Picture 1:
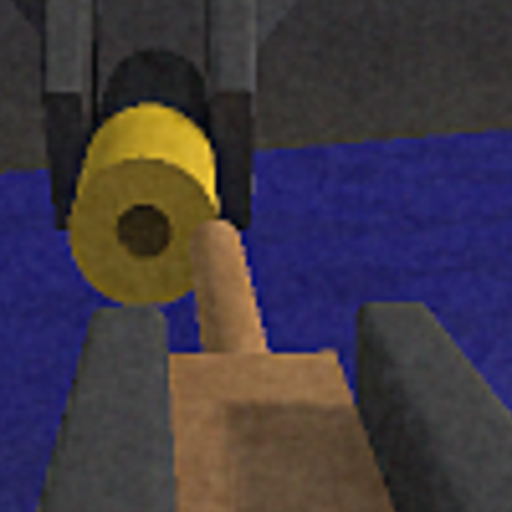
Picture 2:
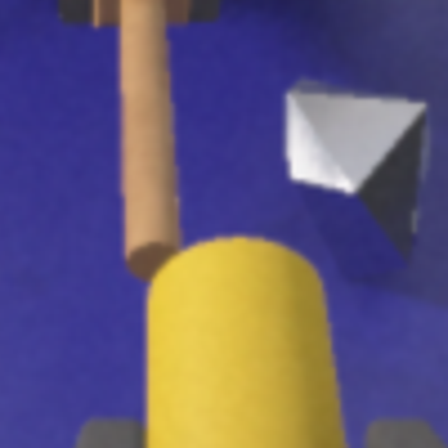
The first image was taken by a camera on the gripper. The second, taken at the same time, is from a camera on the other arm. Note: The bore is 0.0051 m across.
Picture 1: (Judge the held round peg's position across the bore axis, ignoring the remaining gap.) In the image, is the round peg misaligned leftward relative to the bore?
No
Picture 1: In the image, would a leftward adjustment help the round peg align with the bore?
Yes
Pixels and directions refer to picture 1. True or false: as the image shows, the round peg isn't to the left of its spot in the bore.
True
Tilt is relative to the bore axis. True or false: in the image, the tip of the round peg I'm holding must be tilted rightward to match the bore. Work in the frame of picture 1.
True
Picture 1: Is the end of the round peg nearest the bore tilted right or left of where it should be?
left
